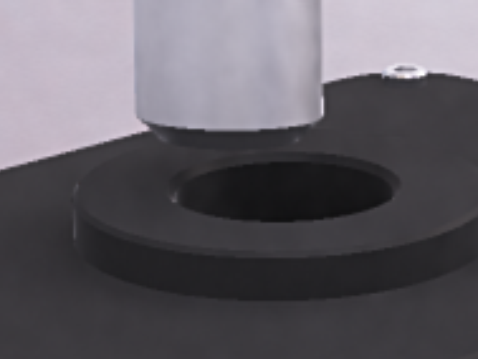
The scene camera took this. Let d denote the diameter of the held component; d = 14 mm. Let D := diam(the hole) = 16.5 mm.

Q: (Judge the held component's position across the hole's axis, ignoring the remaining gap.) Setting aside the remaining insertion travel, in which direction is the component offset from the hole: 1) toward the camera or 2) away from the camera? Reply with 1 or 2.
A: 2

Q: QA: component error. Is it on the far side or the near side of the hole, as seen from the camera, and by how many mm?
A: Far side, 1 mm

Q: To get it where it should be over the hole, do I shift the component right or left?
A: right

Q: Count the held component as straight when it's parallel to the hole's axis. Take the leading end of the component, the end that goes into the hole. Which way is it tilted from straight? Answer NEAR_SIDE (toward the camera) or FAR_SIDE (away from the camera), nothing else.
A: NEAR_SIDE
